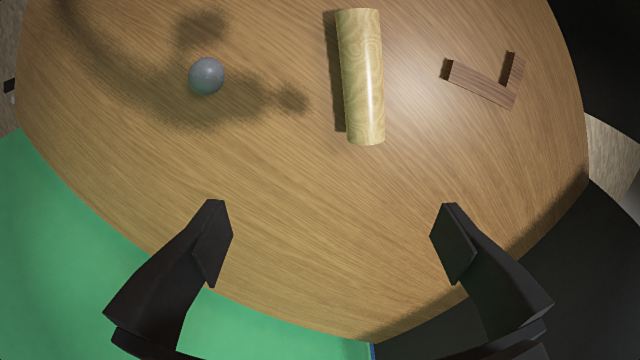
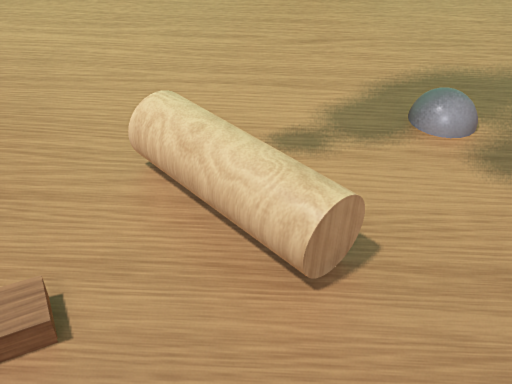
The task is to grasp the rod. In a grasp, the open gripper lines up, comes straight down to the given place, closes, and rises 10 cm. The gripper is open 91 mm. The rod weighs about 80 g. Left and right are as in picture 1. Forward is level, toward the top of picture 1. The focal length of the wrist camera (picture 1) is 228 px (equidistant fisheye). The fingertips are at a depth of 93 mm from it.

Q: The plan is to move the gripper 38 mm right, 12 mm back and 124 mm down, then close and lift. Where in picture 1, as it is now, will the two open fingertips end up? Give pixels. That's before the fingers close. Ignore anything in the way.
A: (318, 139) and (412, 143)

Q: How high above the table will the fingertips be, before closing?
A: 31 mm

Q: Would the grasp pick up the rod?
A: No.

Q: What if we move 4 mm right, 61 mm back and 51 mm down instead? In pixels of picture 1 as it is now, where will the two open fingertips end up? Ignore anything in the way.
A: (274, 236) and (391, 236)

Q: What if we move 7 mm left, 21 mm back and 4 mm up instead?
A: (223, 256) and (411, 259)
